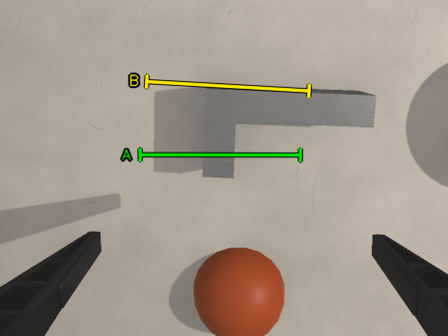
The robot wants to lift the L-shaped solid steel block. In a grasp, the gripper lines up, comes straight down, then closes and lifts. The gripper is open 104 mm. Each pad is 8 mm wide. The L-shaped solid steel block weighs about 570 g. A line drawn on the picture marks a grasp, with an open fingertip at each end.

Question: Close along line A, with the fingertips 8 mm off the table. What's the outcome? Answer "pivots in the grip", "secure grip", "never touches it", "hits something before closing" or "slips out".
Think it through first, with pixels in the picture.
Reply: Open fingertips: [140, 154] and [300, 155]
Way in: clear.
The fingers overlap it by 22 mm from their tips.
Width at the pads: 18 mm
Once gripped, the pads press on it head-on.
Weight: about 570 g
Center of mass: [268, 115], 41 mm horizontally from the middle of where it's gripped
The pads can hold that.
Answer: secure grip
